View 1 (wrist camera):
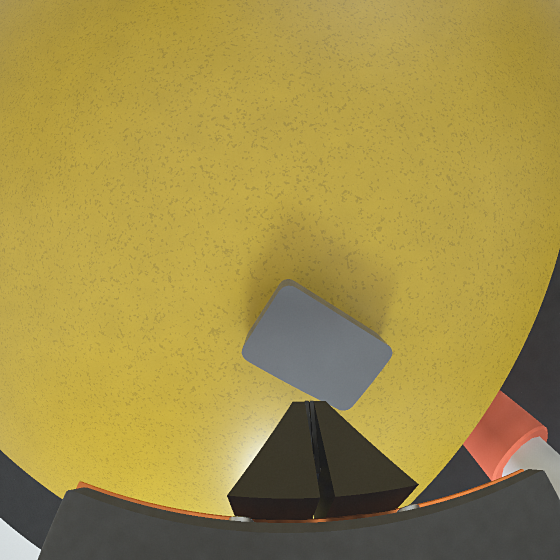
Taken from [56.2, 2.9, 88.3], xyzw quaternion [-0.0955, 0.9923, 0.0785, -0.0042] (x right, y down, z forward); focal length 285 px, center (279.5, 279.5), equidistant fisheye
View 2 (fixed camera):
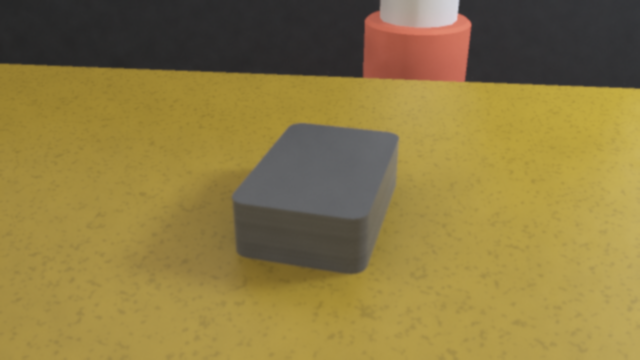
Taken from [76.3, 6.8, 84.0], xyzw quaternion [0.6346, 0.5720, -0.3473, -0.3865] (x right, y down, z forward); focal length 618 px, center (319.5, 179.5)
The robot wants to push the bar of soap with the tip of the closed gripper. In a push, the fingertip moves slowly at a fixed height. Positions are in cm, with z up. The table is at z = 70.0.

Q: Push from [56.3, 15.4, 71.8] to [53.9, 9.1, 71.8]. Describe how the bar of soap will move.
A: It slides, and turns clockwise by about 25° (seen from above).
